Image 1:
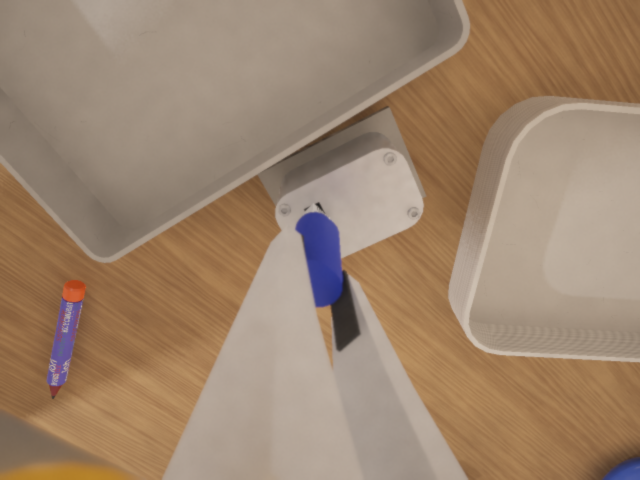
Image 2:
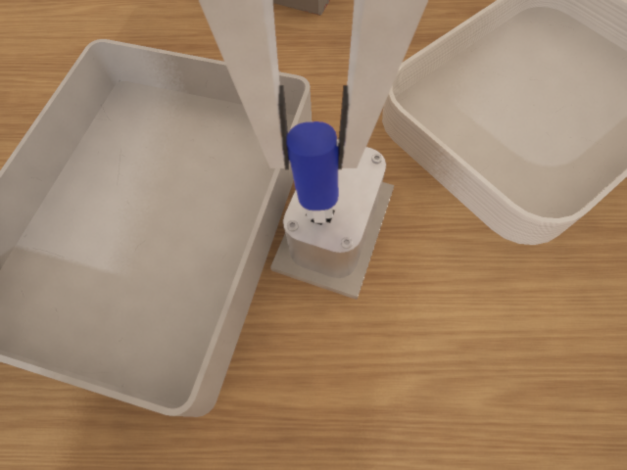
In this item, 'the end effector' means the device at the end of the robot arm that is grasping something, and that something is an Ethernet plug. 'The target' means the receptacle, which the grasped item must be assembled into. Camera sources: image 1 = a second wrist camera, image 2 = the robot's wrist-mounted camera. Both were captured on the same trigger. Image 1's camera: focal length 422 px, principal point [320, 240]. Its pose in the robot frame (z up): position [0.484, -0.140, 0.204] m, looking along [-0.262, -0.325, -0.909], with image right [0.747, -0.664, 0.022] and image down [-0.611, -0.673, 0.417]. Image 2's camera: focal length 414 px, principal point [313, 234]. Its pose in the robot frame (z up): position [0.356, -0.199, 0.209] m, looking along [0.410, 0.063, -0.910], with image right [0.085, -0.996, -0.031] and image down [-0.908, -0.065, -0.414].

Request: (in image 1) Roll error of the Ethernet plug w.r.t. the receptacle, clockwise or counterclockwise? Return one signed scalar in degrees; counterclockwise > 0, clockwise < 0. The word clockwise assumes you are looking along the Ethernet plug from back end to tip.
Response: +20

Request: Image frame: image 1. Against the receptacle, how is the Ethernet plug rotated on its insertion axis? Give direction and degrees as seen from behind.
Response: Anticlockwise 20°

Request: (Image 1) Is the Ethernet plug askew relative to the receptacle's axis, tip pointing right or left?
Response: Right

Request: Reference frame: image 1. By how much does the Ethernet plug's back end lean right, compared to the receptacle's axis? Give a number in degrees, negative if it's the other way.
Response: -2

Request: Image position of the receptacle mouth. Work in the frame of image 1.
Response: [317, 217]

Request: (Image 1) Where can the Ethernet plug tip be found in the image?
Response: [318, 217]

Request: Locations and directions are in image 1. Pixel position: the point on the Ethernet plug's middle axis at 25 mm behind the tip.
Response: [316, 242]

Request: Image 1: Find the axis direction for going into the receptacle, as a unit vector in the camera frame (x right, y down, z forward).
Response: [-0.02, -0.42, 0.91]

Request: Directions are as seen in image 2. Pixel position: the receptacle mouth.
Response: [320, 212]

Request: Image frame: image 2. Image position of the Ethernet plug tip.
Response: [320, 212]

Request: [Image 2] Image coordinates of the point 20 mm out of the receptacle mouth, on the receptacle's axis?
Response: [319, 190]

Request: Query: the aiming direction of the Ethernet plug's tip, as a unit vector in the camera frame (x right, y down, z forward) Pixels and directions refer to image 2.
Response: [0.07, 0.40, 0.92]

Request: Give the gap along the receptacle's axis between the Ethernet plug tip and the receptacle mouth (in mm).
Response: 0.4 mm

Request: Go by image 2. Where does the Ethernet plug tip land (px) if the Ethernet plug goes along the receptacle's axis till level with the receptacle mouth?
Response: [320, 212]

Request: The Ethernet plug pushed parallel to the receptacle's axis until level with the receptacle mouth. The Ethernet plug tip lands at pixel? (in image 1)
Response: [318, 217]

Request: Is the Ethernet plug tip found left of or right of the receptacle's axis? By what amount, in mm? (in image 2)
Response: Left, 0.1 mm

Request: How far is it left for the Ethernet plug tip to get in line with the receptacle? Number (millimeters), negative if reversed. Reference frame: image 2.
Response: -0.1

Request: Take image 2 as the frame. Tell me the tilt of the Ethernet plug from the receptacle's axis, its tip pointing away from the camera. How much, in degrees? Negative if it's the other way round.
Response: +1

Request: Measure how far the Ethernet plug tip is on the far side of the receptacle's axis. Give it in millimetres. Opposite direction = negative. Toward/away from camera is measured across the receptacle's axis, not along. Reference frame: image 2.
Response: +0.2
